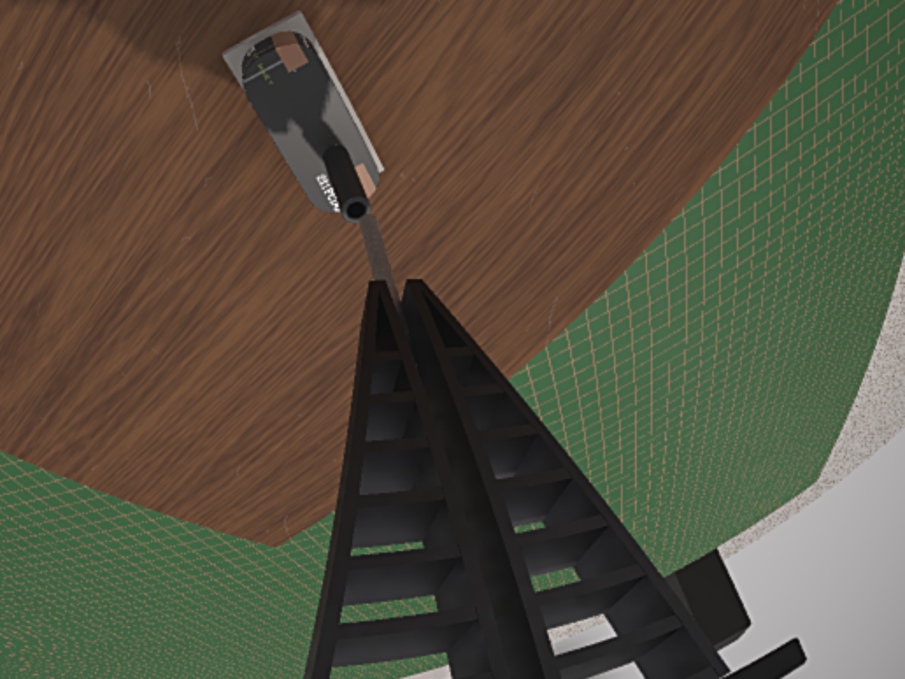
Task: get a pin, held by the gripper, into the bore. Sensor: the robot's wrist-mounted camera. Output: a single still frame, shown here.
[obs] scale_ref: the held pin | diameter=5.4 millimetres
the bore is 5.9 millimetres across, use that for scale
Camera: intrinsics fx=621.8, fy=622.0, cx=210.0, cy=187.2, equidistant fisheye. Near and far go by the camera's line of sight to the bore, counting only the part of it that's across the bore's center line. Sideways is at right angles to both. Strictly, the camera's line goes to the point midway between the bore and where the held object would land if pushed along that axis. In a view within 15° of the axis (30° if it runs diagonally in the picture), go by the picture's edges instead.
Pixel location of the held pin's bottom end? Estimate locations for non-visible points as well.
(367, 220)

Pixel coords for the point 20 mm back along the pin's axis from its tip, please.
(381, 269)

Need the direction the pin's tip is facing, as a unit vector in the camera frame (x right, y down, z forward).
[0.00, -0.62, 0.79]

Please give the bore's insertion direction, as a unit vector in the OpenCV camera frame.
[0.00, -0.50, 0.87]

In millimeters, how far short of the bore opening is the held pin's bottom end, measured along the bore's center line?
6 mm

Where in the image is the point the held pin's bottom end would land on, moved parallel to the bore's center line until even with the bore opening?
(363, 210)

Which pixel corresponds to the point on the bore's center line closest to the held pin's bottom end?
(360, 221)

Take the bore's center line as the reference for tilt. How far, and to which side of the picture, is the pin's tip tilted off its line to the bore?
4° to the right

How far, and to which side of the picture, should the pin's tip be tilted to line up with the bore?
4° to the left

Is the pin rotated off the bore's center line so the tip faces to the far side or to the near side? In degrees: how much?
near side, 7 degrees
